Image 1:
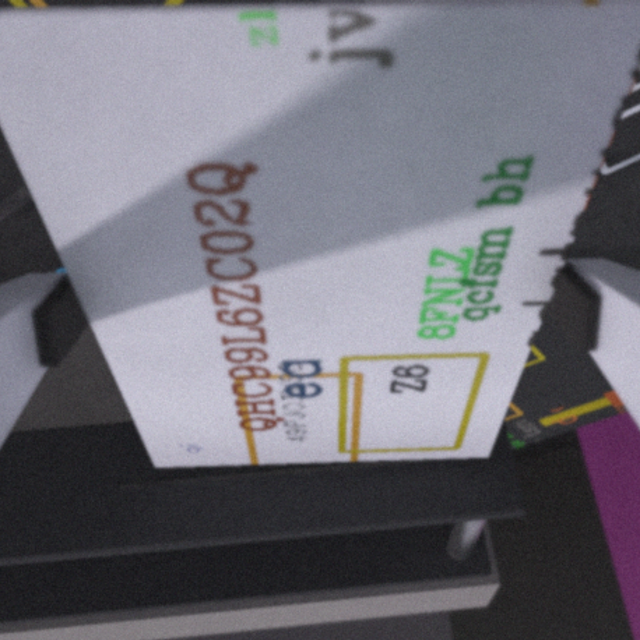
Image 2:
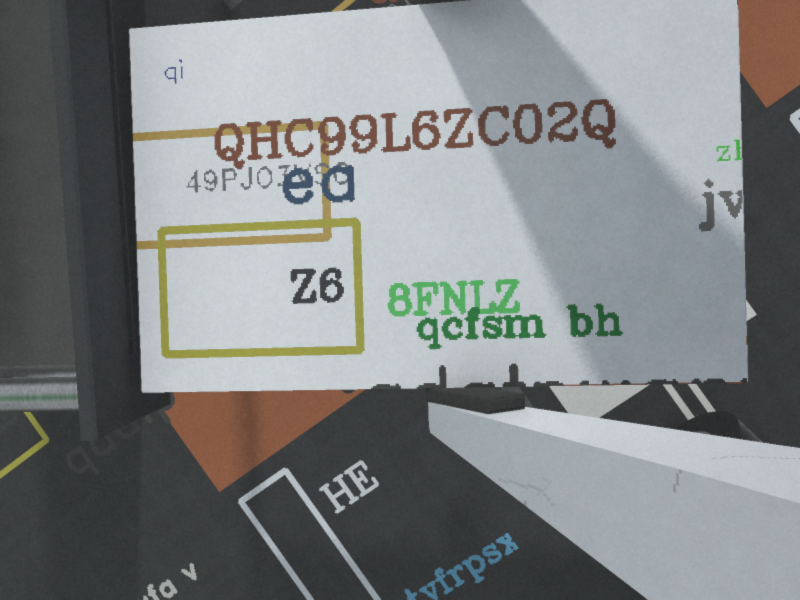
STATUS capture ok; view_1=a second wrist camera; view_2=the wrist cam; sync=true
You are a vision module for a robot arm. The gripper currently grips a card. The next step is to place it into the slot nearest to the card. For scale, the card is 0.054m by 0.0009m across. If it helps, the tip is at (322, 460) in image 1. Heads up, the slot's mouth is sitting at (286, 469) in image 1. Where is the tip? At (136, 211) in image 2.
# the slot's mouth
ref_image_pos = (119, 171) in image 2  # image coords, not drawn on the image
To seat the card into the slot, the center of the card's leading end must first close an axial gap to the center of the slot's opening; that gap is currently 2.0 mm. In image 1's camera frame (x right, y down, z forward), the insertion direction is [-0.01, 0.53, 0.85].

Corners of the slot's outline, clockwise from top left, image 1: (121, 479), (446, 450), (448, 459), (120, 489)
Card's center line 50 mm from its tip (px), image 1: (318, 281)
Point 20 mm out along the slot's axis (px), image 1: (279, 414)
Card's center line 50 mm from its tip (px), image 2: (472, 194)
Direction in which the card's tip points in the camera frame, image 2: [-0.99, 0.03, 0.12]
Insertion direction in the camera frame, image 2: [-0.99, 0.03, 0.12]
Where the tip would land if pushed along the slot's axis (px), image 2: (123, 212)
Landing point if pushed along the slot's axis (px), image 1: (322, 465)
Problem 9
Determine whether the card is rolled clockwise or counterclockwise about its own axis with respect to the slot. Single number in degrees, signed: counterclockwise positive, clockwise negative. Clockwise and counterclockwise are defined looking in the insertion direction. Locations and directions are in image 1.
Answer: -4
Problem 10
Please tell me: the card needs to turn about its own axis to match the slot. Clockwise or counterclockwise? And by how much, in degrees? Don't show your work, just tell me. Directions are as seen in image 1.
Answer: Counterclockwise, 4°
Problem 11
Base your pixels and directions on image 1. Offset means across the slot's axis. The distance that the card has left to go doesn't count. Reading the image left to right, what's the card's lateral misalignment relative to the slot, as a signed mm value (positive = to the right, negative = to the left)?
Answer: +6.1 mm
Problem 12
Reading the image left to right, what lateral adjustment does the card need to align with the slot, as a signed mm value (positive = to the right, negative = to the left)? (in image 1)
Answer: -6.1 mm
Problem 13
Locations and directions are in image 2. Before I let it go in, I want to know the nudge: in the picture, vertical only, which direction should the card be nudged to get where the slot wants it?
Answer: Up
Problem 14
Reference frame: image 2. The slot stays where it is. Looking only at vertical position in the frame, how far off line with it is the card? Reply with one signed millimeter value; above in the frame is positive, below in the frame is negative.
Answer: -6.0 mm
